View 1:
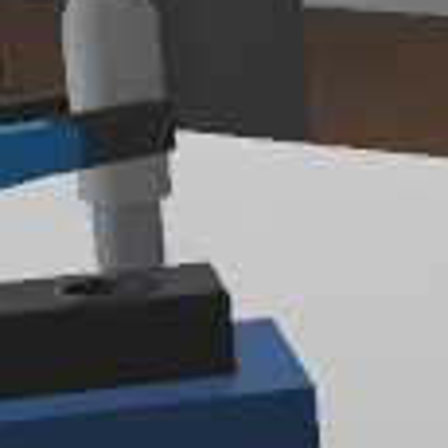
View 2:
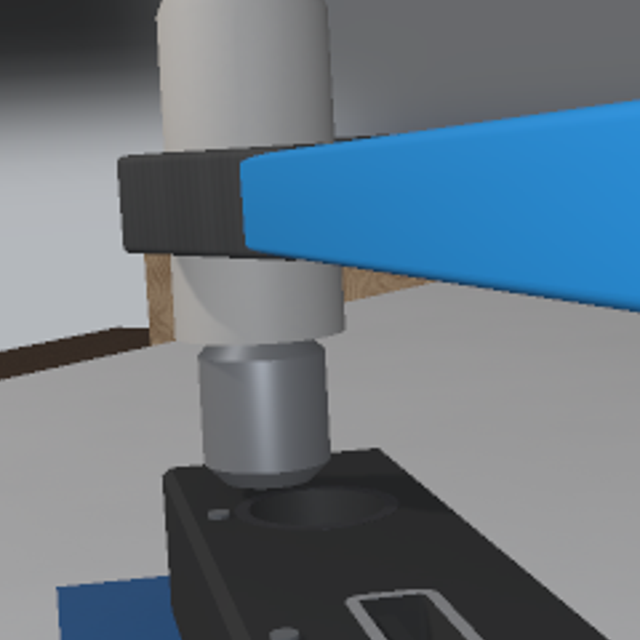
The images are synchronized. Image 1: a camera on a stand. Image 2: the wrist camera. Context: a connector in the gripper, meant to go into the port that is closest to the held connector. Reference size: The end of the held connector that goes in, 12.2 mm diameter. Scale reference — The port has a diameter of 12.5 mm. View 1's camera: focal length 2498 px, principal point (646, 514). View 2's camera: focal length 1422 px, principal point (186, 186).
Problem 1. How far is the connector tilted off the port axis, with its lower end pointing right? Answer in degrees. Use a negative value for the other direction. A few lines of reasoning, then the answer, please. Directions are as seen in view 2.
Lower end at (268, 478)
30 mm back along its center line: (250, 166)
If it were straight, that would be at (246, 166)
The difference has a component of 3.6 px right
At about 10.48 px/mm, that's 3.6 / 10.48 = 0.3 mm
Its tail end leans asin(0.3 / 30) = 1° that way, so its lower end points left
Final answer: -1
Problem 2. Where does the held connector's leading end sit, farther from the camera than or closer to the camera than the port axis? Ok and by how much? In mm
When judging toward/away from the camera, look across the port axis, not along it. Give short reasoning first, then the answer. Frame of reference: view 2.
View 2: lower end at (268, 478), port at (316, 506)
View 1: lower end at (132, 271), port at (96, 287)
Let g be the gap along the axis, d the offset away from view 2's camera, and s the offset to the right in view 2
s ≈ -4.3 mm
In view 2 it looks 2.9 mm out along the axis: 0.97 g + 0.25 d = 2.9
In view 1 it looks 6.6 mm across the axis (right is positive): 0.99 d - 0.1 s = 6.6
Solving: g = 1.4 mm, d = 6.2 mm
Final answer: 6.2 mm farther
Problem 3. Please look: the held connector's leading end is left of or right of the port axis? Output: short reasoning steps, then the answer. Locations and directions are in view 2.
Lower end at (268, 478), port at (316, 506)
Gap along the axis ≈ 1.4 mm
Pushed straight in, it lands at (269, 492)
Its miss has a component of 46.3 px left
Scale that way ≈ 10.68 px/mm
Offset = 46.3 / 10.68 = 4.3 mm
Final answer: left
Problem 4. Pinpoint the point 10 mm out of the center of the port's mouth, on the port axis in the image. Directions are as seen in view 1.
(90, 232)
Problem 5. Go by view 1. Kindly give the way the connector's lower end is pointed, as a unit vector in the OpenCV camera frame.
[0.02, 0.94, 0.35]
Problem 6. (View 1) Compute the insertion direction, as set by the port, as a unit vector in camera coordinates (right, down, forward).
[0.03, 0.94, 0.34]
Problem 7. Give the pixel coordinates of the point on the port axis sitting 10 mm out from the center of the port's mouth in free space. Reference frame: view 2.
(309, 398)
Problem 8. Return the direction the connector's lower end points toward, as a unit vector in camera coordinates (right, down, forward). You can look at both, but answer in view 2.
[0.06, 1.00, 0.02]
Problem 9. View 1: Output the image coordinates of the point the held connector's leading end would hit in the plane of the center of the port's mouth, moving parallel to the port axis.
(133, 279)
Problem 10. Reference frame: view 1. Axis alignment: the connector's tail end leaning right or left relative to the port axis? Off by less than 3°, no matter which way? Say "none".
none
